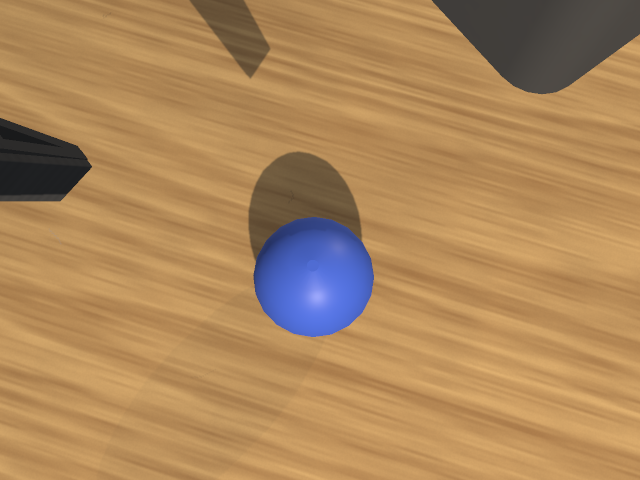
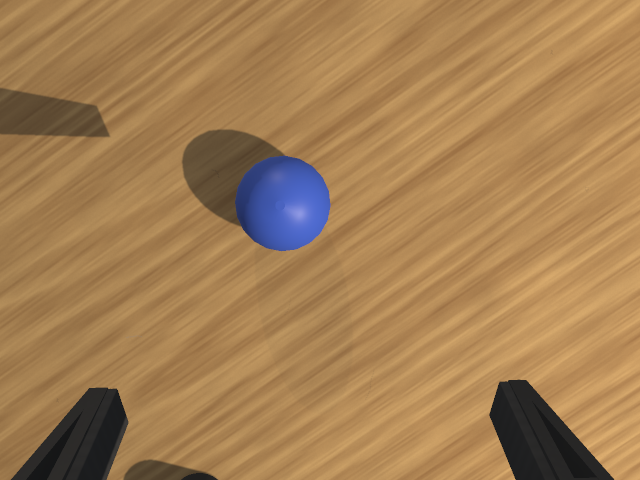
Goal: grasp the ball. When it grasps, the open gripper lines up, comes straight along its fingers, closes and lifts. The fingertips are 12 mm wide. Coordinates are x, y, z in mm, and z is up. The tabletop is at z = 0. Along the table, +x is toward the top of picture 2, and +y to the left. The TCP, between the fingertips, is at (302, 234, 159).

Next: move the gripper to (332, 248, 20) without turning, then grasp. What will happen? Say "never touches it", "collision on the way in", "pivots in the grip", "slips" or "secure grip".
secure grip

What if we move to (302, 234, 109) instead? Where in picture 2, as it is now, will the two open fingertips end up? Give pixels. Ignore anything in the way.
(183, 335) and (434, 331)

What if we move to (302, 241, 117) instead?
(153, 344) and (419, 339)

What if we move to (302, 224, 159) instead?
(166, 404) and (533, 397)

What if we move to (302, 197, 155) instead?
(280, 396) and (633, 389)

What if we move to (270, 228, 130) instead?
(184, 461) and (468, 454)

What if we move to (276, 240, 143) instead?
(130, 467) and (444, 460)

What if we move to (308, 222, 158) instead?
(171, 376) and (539, 369)
